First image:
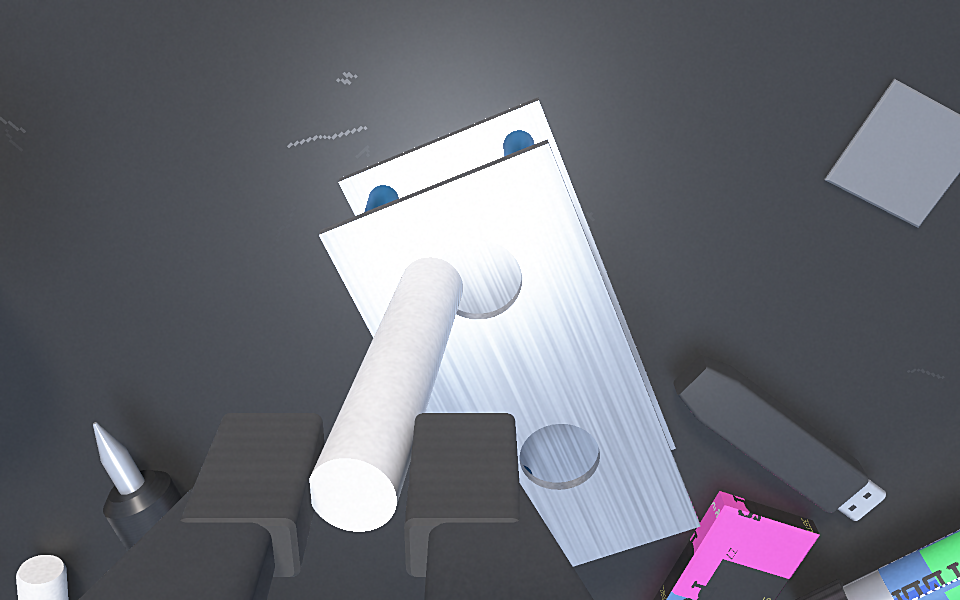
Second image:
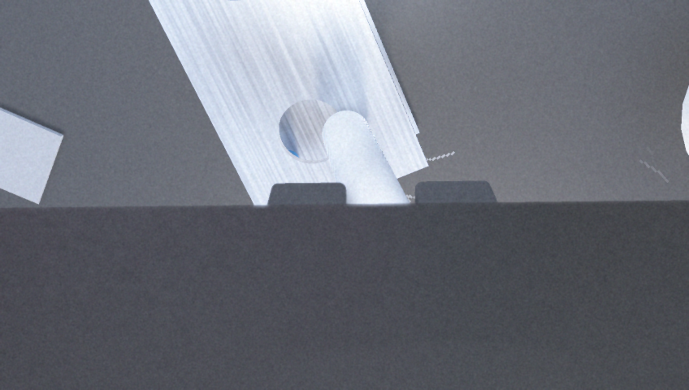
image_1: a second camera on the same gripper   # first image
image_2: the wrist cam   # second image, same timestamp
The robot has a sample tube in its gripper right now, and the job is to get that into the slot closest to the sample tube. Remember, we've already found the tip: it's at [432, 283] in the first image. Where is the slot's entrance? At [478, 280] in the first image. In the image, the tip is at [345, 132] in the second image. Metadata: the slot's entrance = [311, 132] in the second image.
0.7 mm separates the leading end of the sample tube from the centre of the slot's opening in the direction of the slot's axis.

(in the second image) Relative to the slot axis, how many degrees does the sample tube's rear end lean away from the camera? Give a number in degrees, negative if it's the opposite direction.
-1.0

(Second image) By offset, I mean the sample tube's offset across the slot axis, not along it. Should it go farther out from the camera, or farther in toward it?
Farther out from the camera, 1 mm.

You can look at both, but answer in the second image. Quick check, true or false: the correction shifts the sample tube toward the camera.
False

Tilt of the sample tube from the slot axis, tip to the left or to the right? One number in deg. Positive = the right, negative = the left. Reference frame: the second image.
-7.2

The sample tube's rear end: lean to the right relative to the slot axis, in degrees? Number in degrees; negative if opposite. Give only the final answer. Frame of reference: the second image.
7.2

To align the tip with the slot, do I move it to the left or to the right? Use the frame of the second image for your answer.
Left

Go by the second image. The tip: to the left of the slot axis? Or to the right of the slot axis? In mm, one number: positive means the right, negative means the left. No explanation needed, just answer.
6
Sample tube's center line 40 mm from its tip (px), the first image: [371, 445]
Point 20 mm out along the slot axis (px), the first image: [478, 349]
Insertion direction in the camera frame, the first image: [0.00, -0.45, 0.89]
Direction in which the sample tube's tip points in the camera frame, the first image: [0.13, -0.45, 0.88]
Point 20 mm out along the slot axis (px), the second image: [305, 167]
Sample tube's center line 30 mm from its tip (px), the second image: [368, 187]
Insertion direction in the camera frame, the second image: [0.01, -0.37, 0.93]
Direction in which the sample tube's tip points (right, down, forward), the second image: [-0.12, -0.36, 0.93]
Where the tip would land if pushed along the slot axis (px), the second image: [345, 131]
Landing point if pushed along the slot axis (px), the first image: [433, 281]

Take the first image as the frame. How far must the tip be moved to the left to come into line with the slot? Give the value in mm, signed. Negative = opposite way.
-6

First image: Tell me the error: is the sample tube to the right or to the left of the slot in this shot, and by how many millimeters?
To the left, 6 millimeters
